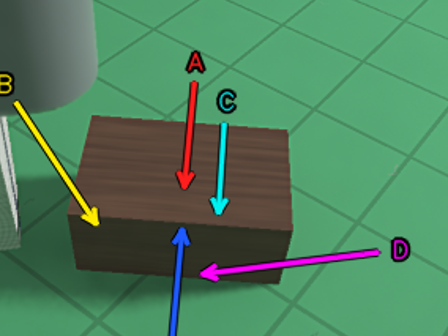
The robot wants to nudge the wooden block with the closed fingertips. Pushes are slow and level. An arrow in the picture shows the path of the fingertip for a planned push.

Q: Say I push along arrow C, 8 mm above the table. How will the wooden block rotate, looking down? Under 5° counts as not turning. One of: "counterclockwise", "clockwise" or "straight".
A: clockwise
